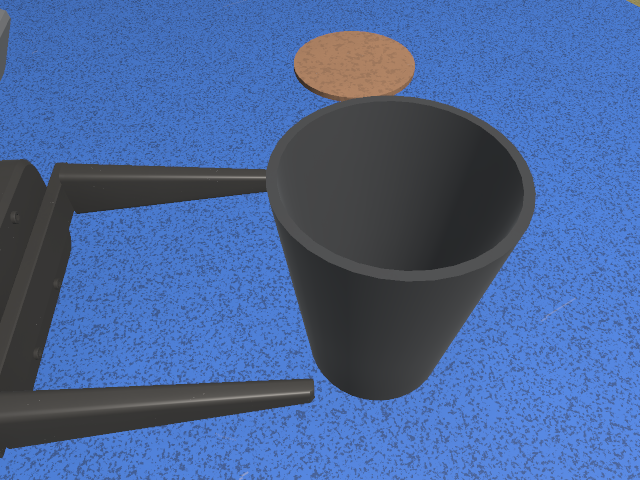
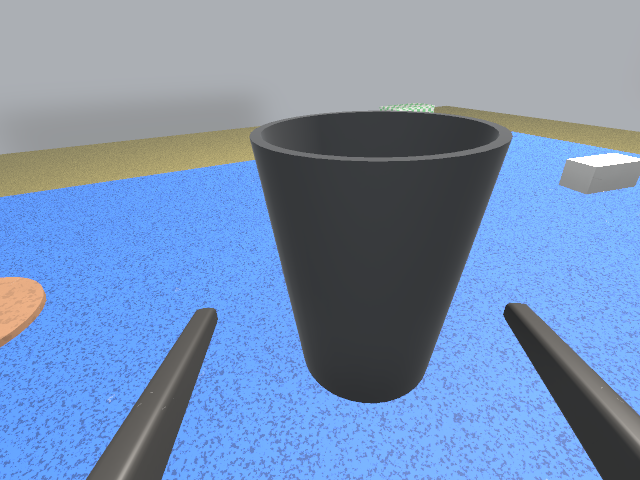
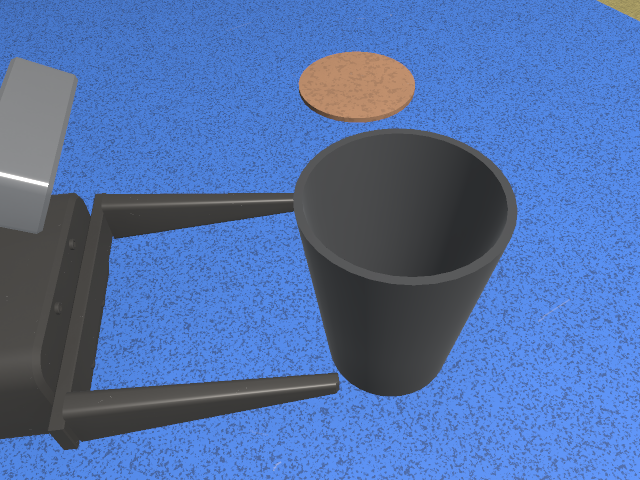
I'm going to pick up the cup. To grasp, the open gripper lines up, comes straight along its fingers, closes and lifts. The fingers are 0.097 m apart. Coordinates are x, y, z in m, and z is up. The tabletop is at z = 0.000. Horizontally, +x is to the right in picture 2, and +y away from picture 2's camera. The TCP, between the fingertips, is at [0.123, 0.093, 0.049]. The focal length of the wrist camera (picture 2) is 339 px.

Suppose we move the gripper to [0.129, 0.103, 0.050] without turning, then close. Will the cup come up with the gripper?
No

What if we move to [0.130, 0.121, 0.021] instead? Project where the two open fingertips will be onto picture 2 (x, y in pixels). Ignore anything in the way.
[260, 321] and [476, 318]

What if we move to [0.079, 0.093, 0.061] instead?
[78, 289] and [375, 283]

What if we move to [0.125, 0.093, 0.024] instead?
[233, 367] and [493, 364]

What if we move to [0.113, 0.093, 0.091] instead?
[156, 202] and [502, 193]

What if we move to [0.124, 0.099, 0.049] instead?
[224, 302] and [497, 297]
